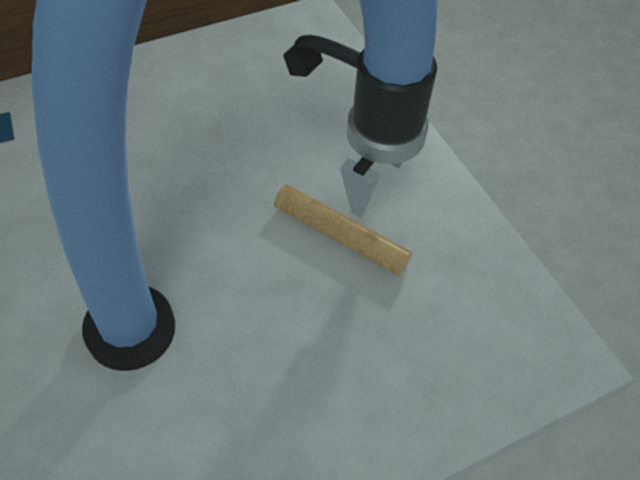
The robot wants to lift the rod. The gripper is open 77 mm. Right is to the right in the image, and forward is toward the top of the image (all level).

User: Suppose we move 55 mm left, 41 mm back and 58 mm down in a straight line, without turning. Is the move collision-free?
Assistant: No
